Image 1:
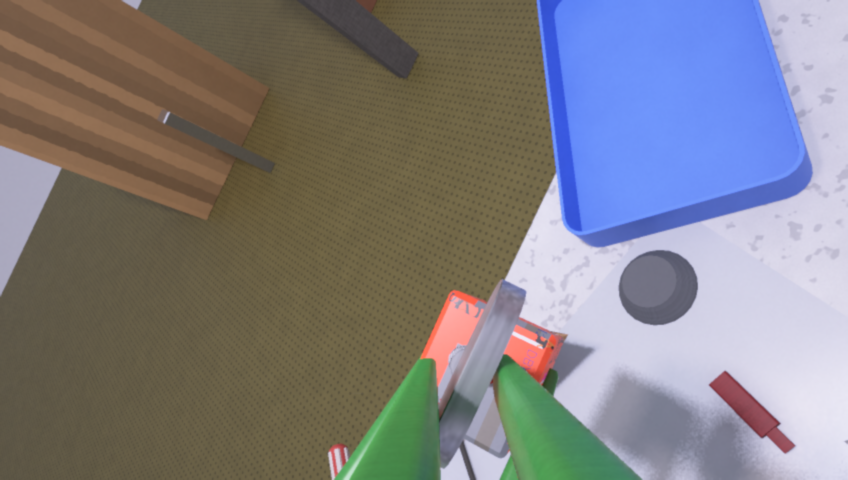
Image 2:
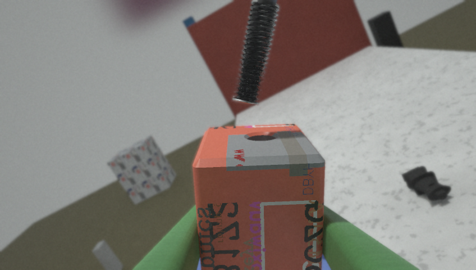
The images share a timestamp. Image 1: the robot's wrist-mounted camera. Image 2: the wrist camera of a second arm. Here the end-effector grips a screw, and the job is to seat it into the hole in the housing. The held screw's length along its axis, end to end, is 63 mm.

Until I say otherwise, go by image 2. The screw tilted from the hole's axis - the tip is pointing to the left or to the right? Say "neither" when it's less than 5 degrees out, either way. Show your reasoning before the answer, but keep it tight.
Tip at (245, 102)
30 mm back along its center line: (263, 14)
If it were straight, that would be at (242, 11)
The difference has a component of 21.0 px to the right
At about 3.02 px/mm, that's 21.0 / 3.02 = 7.0 mm
Its tail end leans asin(7.0 / 30) = 13° that way, so its tip points to the left
So: Left

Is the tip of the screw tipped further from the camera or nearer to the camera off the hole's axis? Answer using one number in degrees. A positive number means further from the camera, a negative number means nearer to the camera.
-7
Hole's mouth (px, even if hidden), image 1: (485, 368)
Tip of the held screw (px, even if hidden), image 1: (463, 361)
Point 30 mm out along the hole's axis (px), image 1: (466, 373)
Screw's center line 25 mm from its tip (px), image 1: (467, 365)
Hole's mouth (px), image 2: (261, 136)
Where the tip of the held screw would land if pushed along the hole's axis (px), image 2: (246, 136)
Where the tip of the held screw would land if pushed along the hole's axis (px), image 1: (471, 359)

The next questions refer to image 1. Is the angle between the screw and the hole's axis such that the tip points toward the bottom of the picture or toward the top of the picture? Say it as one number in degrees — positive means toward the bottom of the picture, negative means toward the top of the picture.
0

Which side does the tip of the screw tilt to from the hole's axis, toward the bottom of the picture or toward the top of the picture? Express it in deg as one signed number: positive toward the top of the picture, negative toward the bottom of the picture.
0
